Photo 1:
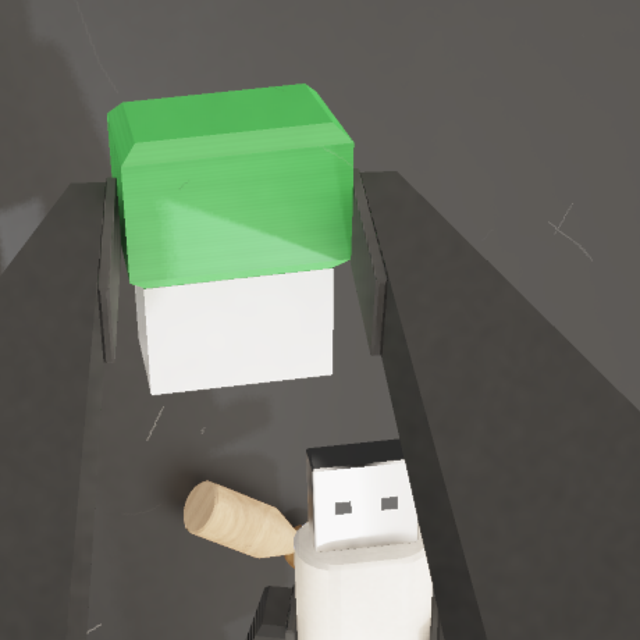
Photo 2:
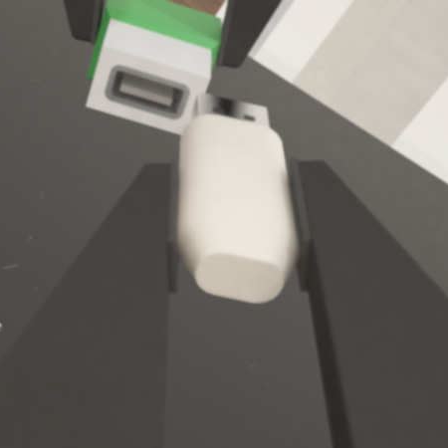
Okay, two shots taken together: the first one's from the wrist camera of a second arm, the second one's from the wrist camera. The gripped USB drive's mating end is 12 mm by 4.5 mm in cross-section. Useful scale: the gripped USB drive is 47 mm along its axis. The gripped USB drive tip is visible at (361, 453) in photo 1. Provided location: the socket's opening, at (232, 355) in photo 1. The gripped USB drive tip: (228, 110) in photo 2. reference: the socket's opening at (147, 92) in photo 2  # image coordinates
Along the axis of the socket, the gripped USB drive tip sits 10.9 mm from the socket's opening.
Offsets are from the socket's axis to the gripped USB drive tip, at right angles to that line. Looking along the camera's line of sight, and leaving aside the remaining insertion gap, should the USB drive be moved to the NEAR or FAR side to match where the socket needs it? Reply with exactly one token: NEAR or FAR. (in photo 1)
FAR

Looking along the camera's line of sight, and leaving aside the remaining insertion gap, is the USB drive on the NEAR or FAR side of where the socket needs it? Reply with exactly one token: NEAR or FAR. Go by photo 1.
NEAR

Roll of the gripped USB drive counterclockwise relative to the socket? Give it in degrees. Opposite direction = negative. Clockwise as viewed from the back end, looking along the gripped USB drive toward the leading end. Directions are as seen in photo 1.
3

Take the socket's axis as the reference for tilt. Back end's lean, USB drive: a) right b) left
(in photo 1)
a

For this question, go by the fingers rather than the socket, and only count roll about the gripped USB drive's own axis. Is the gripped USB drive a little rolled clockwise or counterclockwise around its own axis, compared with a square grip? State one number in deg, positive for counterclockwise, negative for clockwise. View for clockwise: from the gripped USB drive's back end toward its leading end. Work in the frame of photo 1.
-16

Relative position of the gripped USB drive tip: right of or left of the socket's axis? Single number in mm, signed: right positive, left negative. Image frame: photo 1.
14.4

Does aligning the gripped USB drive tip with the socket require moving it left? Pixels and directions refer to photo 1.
Yes
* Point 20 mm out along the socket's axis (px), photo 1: (236, 497)
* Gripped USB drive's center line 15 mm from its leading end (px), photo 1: (362, 556)
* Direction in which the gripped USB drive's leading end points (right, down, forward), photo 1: [-0.10, -0.88, -0.47]
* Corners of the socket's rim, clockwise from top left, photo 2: (117, 69), (185, 90), (176, 115), (109, 94)
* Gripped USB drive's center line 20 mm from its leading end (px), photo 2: (232, 170)
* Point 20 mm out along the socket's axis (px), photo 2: (138, 145)
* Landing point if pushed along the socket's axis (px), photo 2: (228, 83)
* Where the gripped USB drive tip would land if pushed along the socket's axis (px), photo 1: (363, 371)
